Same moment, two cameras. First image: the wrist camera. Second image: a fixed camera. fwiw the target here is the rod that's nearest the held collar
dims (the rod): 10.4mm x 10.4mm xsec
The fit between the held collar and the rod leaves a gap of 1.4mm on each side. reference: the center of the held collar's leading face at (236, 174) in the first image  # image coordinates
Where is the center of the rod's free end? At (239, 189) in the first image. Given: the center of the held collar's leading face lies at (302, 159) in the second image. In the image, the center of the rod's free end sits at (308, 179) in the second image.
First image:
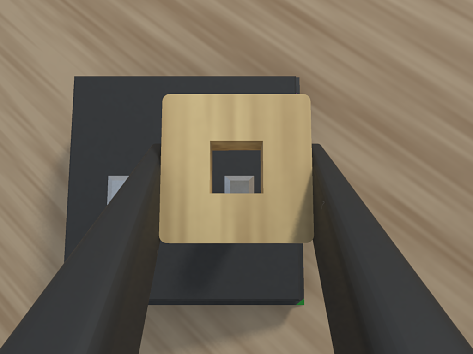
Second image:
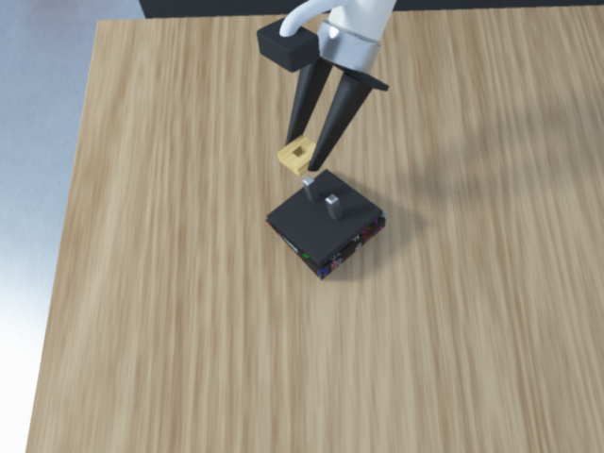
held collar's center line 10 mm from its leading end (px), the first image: (236, 168)
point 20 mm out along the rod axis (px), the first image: (239, 181)
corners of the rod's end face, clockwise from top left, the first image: (230, 180), (248, 180), (248, 198), (230, 198)
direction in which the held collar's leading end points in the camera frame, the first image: [0.00, 0.15, 0.99]
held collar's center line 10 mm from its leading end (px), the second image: (300, 152)
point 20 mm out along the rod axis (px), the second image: (304, 168)
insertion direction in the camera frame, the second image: [0.21, 0.58, 0.79]
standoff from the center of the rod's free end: 36 mm
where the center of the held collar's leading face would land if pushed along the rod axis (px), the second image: (308, 180)
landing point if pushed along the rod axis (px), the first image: (236, 189)
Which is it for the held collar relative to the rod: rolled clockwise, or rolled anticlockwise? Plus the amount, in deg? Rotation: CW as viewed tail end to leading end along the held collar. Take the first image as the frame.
0°
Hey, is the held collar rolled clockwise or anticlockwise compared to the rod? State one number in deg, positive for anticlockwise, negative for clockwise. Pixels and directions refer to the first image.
0
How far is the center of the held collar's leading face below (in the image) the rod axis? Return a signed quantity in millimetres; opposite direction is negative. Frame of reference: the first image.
0
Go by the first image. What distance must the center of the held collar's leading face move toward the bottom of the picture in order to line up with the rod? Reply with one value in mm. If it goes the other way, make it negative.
0
